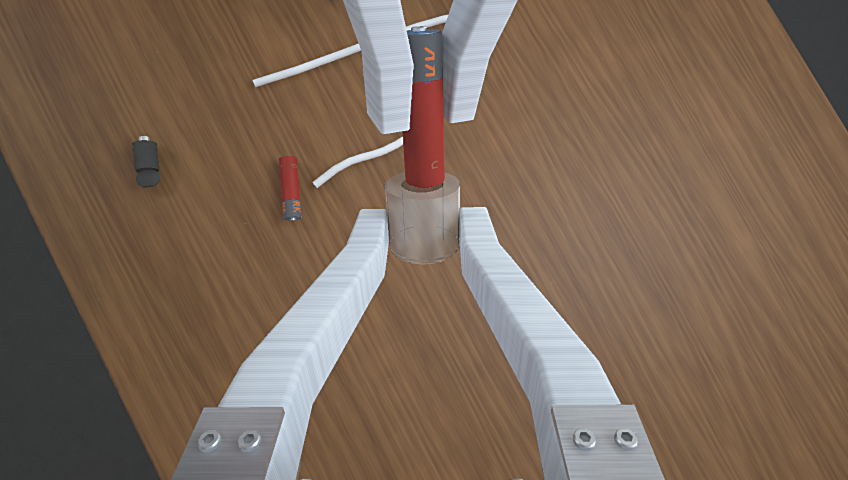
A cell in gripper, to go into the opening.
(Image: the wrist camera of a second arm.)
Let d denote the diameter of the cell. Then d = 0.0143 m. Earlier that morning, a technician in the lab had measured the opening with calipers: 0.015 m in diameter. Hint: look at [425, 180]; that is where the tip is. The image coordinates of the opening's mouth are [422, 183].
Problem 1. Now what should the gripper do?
Move the cell 1.0 mm left and 2.5 mm towards the camera. Then push it straight in.
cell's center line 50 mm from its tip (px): [419, 31]
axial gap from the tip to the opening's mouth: 0.2 mm
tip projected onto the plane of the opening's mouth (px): [425, 181]
